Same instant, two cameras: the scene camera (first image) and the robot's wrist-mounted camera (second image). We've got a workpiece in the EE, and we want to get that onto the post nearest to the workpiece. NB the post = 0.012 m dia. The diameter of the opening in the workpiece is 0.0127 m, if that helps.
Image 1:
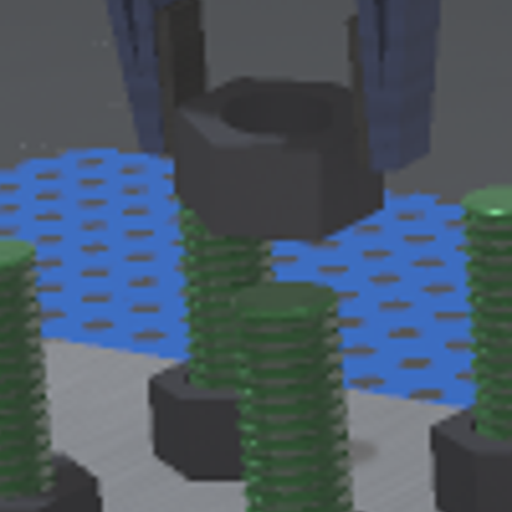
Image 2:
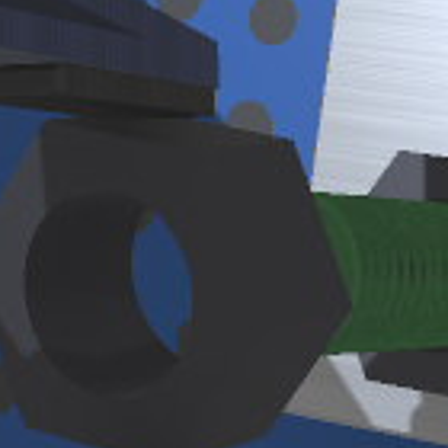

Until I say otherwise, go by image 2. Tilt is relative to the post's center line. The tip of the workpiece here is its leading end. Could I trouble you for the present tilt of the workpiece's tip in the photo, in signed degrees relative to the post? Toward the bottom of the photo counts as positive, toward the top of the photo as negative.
-8°
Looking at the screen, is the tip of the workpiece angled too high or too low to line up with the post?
Too high
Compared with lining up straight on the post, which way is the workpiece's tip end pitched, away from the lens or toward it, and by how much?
Toward the lens, 6°
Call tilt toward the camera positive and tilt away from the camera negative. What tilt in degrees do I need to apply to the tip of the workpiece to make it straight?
-6°
